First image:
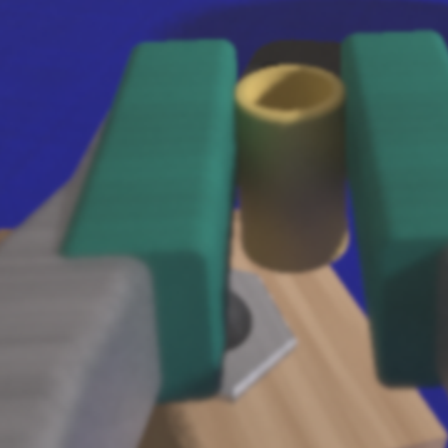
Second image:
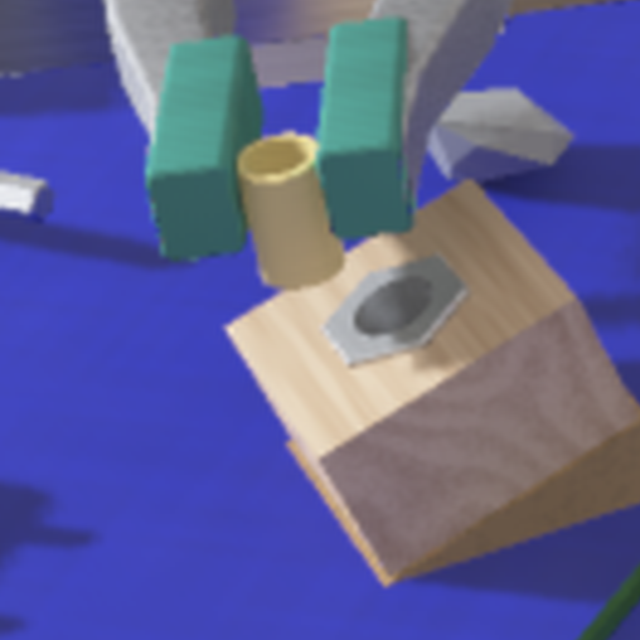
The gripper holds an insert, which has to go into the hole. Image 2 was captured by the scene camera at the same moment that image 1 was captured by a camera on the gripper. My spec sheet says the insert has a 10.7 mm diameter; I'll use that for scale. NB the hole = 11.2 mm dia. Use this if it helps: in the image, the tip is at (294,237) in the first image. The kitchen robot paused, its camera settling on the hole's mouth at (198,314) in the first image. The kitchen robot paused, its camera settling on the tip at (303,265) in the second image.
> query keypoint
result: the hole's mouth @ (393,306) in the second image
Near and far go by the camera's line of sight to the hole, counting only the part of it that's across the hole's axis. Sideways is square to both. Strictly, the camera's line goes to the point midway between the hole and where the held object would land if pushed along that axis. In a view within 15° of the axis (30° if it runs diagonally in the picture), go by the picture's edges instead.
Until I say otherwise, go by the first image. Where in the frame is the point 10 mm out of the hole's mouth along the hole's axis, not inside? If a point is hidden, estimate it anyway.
(218,228)

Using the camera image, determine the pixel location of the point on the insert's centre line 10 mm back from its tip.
(291,149)

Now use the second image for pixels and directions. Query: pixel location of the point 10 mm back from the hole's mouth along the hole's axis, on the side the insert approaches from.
(360,247)

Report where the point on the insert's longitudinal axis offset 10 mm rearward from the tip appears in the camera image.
(288,199)

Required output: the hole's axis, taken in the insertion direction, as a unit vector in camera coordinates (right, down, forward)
[0.33, 0.74, 0.59]

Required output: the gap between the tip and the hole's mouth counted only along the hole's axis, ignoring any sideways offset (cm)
1.03 cm

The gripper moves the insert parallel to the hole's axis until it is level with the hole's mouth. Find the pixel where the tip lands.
(338,325)

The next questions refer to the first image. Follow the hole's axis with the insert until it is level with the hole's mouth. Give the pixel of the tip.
(272,325)

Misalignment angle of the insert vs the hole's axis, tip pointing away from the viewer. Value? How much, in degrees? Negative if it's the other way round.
+4
